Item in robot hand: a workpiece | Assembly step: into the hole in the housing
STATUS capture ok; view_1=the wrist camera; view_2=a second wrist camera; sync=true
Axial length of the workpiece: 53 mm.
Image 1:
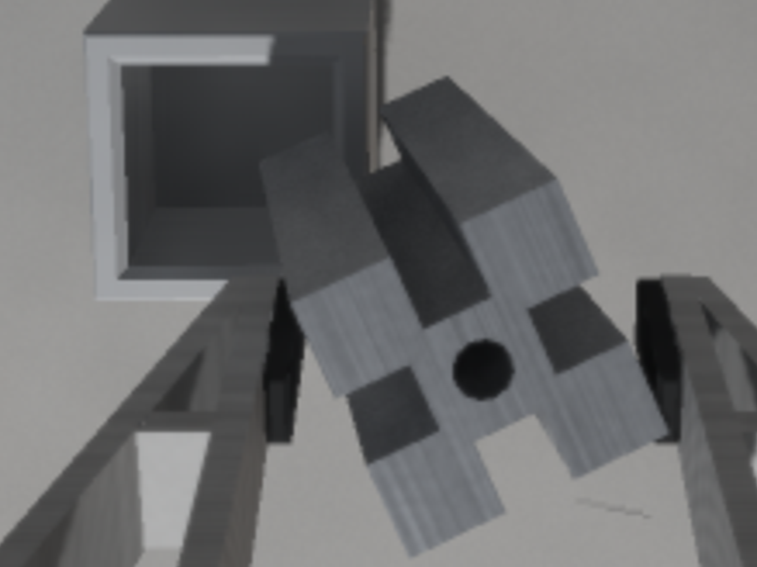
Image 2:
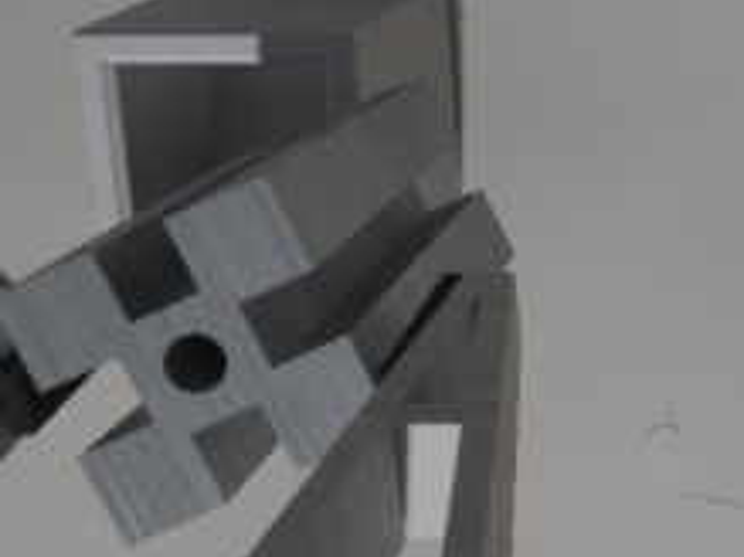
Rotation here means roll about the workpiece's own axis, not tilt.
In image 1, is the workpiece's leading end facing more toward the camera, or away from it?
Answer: Away
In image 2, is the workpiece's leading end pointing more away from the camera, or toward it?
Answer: Away
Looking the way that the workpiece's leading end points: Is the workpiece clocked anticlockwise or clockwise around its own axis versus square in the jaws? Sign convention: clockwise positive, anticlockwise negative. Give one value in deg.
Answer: -23.7
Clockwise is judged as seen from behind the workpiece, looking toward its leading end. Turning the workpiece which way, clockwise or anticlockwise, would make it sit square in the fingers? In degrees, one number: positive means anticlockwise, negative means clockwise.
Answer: -23.7
